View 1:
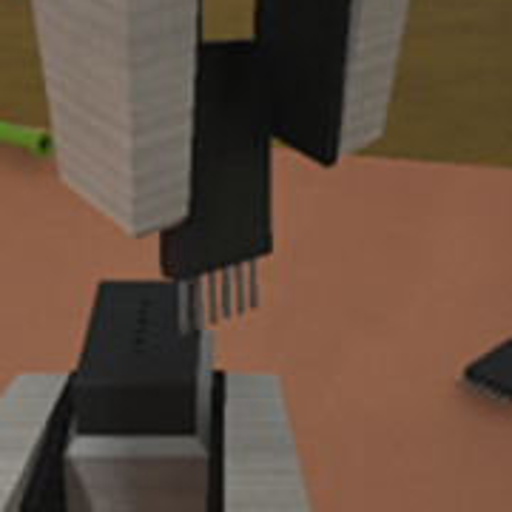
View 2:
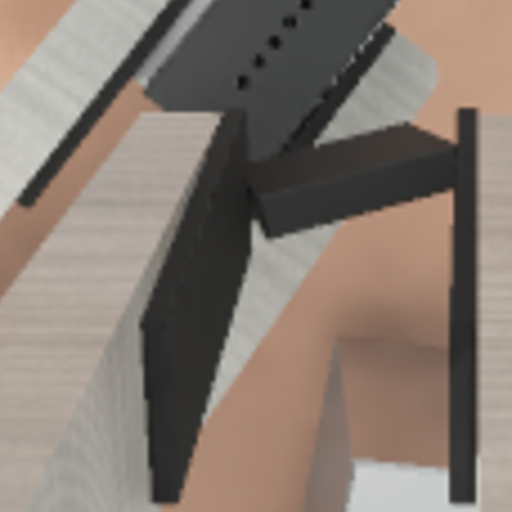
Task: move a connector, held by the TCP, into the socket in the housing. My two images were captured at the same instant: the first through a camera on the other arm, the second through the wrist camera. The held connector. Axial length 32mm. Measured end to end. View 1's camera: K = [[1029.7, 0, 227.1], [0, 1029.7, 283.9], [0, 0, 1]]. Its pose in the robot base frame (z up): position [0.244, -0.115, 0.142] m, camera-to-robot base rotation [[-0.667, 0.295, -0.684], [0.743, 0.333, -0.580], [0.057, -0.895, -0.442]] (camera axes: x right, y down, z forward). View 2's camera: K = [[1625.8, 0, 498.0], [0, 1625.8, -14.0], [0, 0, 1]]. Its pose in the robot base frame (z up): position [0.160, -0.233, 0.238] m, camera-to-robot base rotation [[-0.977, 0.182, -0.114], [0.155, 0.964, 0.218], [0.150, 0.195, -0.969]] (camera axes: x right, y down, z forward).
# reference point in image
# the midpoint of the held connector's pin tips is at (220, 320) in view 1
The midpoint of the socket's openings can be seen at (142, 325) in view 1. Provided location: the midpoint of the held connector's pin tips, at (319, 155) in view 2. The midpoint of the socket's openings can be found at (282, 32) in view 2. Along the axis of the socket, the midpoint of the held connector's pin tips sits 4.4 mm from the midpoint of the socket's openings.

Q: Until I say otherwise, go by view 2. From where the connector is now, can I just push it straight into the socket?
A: Not yet. Swing the connector's back end 6° left and 10° down in the image, pivoting on its leading end. Twist it 39° counterclockwise, as seen from its back end. Shift the connector 3 mm left and 11 mm up in the image. Then slide it straight in.
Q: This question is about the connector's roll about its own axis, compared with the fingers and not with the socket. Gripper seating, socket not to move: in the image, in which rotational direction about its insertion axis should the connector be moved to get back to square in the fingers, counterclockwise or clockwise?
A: Clockwise
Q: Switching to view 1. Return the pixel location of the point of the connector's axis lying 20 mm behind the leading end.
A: (216, 151)
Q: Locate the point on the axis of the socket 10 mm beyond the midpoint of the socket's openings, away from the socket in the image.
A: (139, 253)
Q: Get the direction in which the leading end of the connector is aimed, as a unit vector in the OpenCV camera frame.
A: [0.02, 0.97, 0.25]
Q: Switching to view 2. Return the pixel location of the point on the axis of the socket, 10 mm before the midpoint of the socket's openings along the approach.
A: (279, 53)
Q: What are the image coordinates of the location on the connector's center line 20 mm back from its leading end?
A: (344, 176)
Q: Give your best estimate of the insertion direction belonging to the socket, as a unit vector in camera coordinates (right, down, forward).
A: [-0.10, -0.16, 0.98]
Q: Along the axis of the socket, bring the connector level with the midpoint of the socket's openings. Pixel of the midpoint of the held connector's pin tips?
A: (319, 143)
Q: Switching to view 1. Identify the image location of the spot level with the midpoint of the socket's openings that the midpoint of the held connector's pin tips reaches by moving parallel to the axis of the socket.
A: (220, 352)
